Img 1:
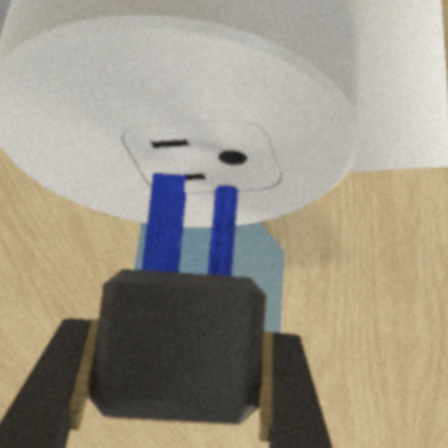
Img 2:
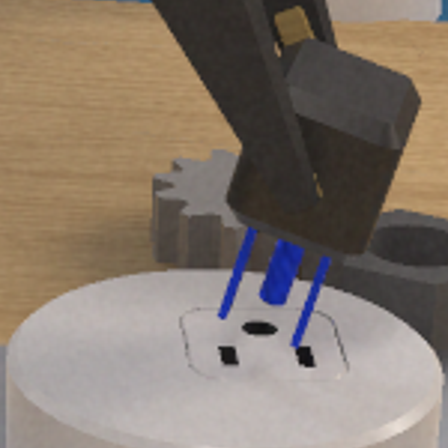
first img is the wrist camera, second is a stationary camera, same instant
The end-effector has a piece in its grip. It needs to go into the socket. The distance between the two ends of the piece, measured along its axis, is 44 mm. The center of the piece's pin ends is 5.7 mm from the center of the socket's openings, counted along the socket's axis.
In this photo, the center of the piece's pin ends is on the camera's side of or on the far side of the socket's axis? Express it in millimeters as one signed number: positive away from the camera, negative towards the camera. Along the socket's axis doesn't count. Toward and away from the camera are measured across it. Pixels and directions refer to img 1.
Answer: 0.2
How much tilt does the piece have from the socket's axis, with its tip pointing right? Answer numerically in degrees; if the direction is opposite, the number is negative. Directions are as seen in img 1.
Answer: -1
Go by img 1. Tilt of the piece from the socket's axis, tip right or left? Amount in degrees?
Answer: 1° left
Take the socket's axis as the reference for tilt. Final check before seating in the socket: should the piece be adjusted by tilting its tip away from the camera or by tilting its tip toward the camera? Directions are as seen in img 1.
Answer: It should be adjusted by tilting its tip 15° away from the camera.
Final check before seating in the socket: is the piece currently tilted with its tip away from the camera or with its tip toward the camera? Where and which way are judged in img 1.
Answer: It is tilted with its tip 15° toward the camera.
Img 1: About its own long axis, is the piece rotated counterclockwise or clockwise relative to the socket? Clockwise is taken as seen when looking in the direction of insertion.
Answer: Clockwise
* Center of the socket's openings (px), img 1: (203, 159)
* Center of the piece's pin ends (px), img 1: (197, 184)
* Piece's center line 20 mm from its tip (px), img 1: (186, 287)
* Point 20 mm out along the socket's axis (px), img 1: (193, 250)
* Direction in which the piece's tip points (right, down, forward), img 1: [0.05, -0.93, 0.36]
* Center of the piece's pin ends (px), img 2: (265, 314)
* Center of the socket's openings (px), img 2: (263, 343)
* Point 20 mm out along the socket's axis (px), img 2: (269, 232)
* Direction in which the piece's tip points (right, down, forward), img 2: [-0.36, 0.80, 0.48]
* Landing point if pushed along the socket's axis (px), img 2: (264, 345)
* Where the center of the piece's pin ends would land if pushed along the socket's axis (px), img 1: (199, 159)
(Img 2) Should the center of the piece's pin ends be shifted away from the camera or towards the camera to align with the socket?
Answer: Away
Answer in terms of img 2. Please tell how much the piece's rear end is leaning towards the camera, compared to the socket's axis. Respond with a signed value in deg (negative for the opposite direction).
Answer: 2
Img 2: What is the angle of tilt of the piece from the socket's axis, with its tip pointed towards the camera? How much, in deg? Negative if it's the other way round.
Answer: -2
